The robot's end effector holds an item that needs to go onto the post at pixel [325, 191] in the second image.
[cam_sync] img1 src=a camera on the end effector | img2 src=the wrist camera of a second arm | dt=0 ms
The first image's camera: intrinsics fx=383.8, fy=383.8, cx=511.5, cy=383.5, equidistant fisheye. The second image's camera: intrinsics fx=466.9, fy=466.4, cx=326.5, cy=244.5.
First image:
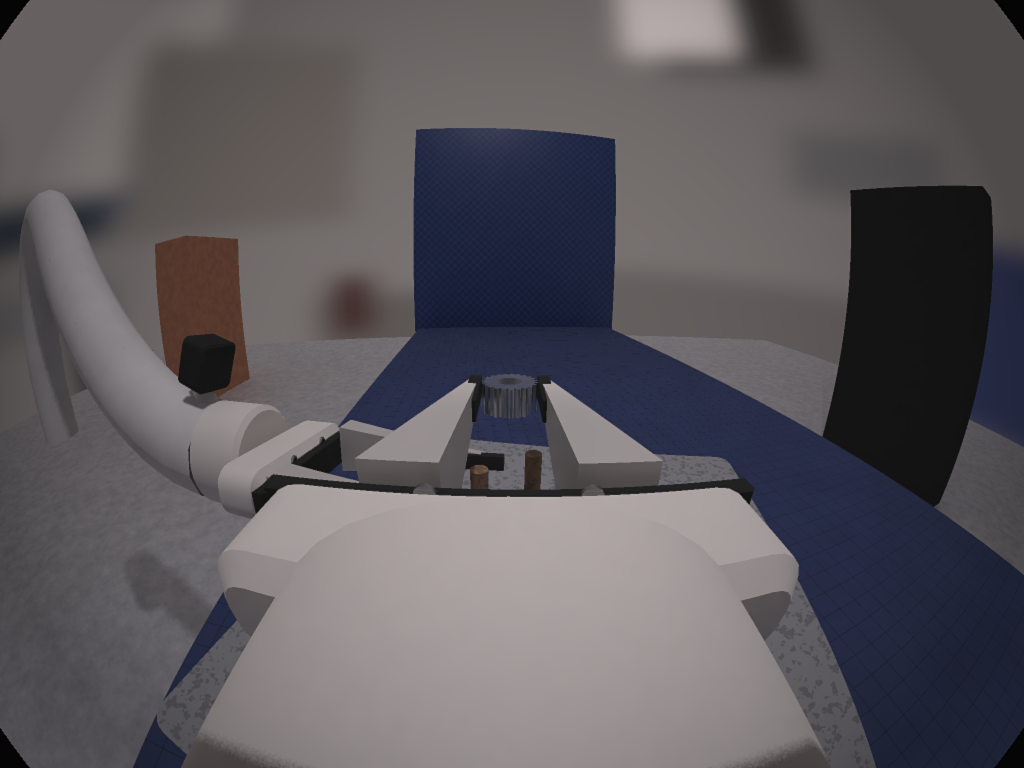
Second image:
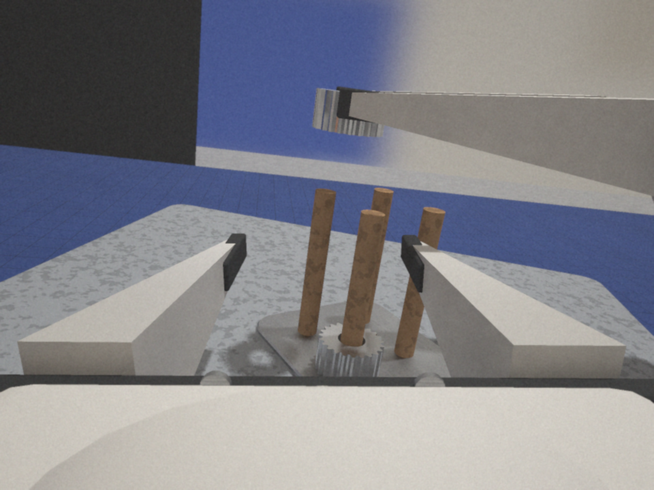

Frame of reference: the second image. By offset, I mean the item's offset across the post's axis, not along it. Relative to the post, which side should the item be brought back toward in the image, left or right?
Left

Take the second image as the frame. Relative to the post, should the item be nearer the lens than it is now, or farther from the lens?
Farther

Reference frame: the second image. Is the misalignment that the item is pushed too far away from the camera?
No
